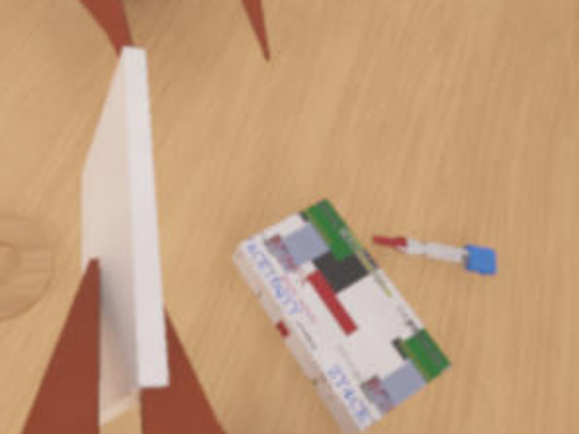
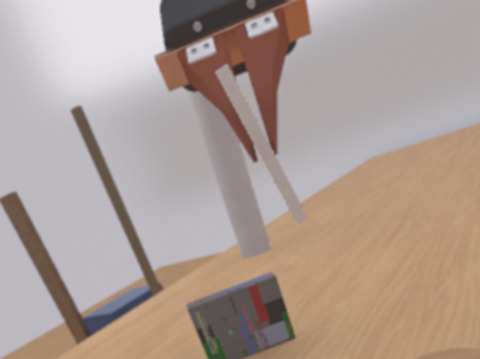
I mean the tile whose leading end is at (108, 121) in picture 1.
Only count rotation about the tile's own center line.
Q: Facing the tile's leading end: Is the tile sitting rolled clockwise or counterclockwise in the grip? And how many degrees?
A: counterclockwise, 12.4°

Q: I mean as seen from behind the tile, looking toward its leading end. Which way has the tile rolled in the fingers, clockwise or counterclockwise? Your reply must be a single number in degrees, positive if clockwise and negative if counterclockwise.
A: +12.4

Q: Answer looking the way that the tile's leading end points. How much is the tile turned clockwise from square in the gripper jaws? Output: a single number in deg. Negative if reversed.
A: +12.4

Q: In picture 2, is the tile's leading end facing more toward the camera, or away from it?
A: toward

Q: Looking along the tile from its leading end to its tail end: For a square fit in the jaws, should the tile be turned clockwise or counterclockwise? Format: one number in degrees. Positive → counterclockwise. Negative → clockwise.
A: -12.4

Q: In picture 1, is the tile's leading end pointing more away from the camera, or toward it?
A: away
